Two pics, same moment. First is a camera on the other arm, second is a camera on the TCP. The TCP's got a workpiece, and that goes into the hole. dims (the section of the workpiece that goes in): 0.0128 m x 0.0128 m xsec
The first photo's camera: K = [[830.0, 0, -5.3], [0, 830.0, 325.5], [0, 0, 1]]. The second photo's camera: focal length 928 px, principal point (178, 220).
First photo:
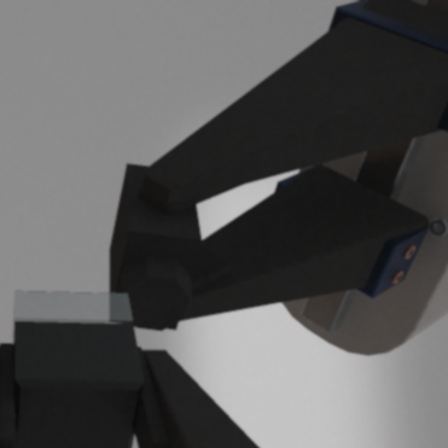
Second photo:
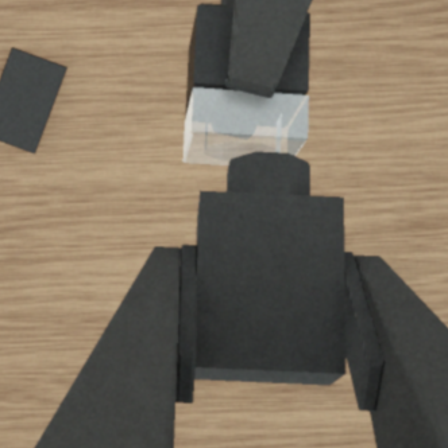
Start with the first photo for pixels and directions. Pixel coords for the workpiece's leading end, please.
(155, 304)

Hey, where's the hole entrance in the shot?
(66, 334)

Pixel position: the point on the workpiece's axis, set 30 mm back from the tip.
(149, 220)

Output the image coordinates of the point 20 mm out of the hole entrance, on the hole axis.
(61, 270)

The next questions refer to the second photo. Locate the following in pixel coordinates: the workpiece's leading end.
(267, 165)

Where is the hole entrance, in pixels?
(241, 152)

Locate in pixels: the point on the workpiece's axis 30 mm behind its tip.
(265, 352)

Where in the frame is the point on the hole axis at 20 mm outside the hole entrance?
(237, 262)

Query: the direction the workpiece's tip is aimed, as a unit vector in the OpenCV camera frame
[0.04, -0.96, 0.29]

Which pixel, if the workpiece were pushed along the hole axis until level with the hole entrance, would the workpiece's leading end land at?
(269, 125)

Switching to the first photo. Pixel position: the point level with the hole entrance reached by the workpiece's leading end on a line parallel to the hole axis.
(160, 327)

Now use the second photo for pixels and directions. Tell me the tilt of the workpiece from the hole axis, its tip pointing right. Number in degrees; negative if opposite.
-1

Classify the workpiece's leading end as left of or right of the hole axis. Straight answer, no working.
right

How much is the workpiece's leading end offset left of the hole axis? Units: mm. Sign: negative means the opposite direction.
-4.4

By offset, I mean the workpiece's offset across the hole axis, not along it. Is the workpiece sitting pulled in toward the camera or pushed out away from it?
Pulled in toward the camera, 16.3 mm.

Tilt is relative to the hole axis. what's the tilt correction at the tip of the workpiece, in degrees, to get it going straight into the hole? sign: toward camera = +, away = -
+6°

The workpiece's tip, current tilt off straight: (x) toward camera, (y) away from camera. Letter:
y

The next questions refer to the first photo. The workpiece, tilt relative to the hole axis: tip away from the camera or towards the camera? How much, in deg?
towards, 1 deg

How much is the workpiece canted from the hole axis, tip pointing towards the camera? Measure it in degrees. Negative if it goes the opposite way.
1
